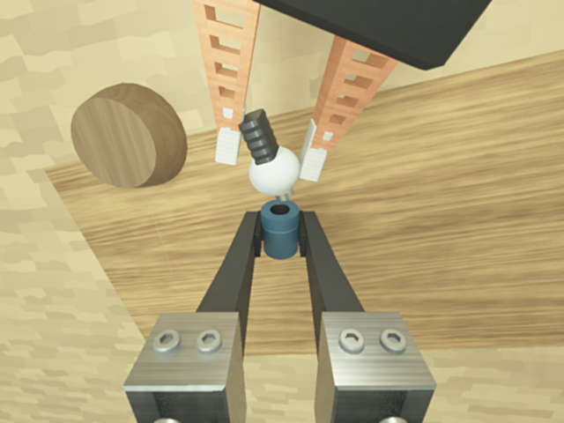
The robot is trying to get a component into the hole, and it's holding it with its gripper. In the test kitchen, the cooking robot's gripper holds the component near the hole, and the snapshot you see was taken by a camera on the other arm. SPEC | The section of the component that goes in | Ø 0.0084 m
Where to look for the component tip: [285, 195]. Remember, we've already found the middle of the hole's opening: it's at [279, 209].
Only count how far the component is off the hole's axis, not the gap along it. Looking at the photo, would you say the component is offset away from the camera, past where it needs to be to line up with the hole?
No
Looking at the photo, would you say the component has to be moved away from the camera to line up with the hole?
Yes
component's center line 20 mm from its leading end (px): [267, 155]
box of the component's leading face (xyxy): [276, 190, 294, 201]
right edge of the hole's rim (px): [289, 209]
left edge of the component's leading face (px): [276, 198]
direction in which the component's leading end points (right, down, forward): [0.35, 0.76, 0.54]
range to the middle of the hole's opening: 12.3 cm
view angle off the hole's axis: 56 deg
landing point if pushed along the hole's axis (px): [285, 211]
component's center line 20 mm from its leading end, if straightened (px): [284, 151]
